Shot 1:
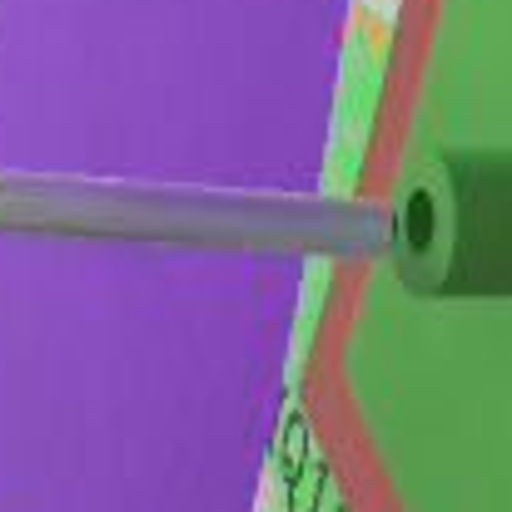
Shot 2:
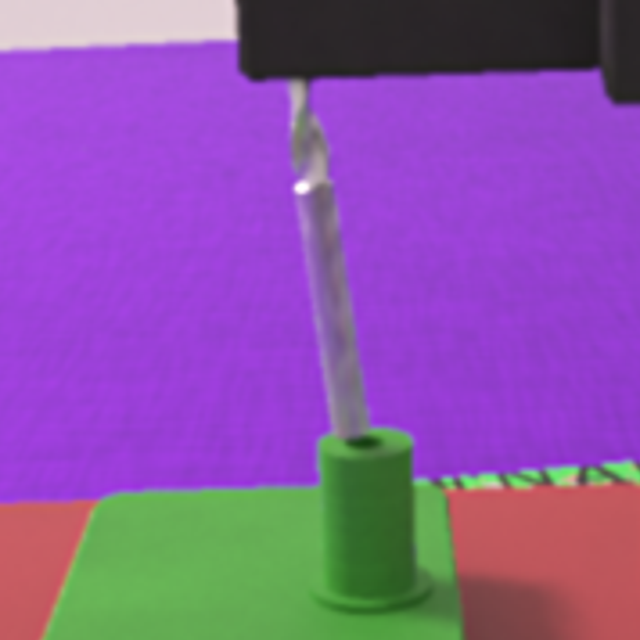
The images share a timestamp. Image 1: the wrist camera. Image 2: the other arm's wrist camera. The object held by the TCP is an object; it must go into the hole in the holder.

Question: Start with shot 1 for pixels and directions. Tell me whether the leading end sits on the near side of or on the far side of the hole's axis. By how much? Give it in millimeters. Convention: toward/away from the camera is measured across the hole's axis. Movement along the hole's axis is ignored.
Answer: 2 mm to the far side
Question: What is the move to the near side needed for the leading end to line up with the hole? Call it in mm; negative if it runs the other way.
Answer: 2
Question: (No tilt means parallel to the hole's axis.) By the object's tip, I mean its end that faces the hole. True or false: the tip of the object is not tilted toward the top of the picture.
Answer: True
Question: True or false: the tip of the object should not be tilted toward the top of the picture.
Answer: False
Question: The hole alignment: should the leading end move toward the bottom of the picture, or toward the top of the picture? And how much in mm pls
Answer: 1 mm up
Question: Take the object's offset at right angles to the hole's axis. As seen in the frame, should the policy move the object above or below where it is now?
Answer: Above
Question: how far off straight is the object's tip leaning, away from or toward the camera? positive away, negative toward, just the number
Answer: -4°
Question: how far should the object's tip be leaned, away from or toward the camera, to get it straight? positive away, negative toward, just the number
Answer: +4°
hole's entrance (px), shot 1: (419, 221)
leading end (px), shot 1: (388, 230)
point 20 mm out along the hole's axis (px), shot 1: (176, 222)
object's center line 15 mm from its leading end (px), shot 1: (206, 216)
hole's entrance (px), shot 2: (365, 442)
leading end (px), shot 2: (352, 435)
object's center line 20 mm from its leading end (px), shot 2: (328, 278)
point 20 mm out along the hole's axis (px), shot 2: (359, 286)
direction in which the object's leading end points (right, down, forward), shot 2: [0.16, 0.95, 0.28]
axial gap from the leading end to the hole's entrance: 2 mm
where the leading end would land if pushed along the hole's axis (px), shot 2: (352, 447)
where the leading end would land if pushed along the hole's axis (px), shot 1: (406, 230)
